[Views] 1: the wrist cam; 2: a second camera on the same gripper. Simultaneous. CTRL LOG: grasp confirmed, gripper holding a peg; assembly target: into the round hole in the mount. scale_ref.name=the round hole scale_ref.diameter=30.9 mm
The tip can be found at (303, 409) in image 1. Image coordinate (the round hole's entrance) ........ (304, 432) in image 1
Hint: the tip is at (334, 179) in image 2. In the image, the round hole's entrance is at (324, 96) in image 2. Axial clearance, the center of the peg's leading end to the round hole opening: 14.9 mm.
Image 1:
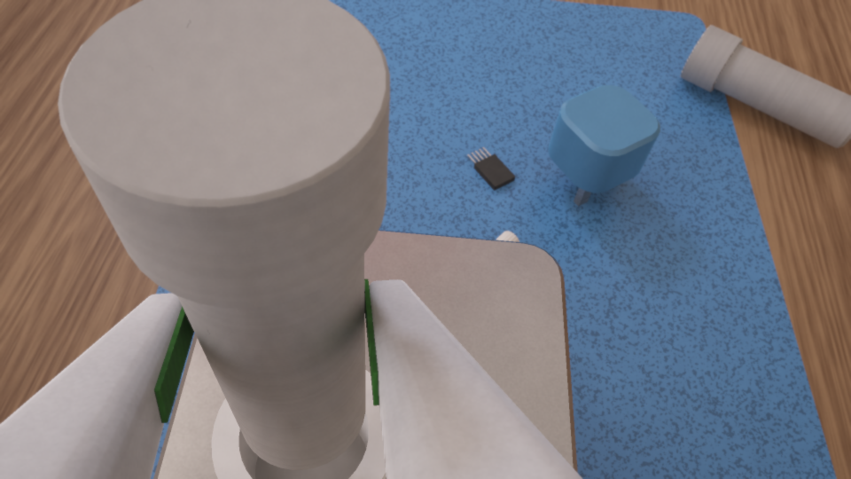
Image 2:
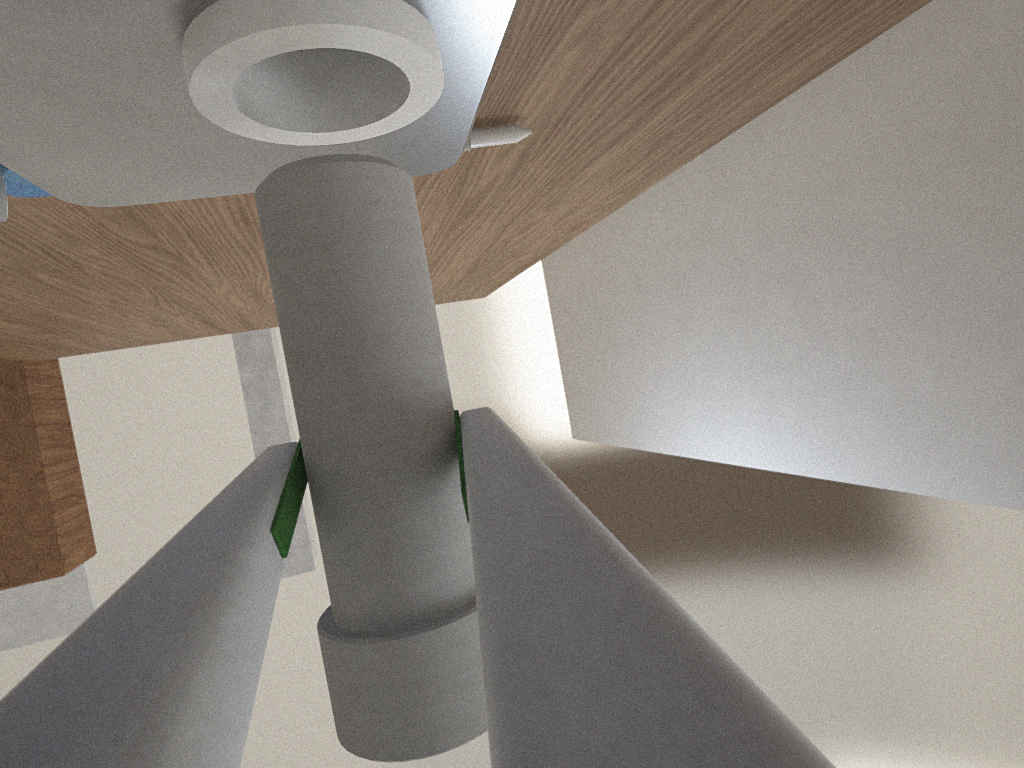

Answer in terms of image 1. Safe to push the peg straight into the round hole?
Yes. It's lined up and straight, so guide it straight in.
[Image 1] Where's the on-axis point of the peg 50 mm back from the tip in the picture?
(278, 298)
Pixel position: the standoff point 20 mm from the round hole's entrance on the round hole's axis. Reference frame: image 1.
(297, 401)
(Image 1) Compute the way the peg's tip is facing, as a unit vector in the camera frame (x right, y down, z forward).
[-0.07, 0.57, 0.82]
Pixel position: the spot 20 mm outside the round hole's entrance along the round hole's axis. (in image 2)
(344, 206)
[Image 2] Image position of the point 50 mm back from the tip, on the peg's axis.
(384, 453)
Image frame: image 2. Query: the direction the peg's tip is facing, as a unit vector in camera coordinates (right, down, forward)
[-0.18, -0.98, -0.02]
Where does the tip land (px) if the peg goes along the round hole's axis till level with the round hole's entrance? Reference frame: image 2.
(318, 97)
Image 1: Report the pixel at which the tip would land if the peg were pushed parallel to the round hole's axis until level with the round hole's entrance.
(308, 432)
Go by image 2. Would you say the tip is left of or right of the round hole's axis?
left
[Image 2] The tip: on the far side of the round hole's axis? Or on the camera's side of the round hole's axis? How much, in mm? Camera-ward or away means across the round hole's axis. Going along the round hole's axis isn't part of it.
0 mm
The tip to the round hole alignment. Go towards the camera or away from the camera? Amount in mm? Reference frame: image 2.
0 mm
